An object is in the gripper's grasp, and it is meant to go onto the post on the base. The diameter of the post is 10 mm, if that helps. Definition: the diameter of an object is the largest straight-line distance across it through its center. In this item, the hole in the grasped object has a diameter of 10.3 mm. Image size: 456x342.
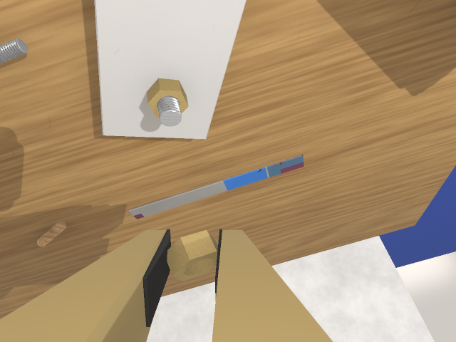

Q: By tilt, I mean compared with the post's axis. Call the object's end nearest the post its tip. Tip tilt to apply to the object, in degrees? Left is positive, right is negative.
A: -14°
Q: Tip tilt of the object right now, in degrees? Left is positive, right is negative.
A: +14°
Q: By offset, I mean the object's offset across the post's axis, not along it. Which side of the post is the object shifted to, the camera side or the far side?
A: The far side, 3.1 mm.
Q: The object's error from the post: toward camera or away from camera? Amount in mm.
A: Away from camera, 3.1 mm.
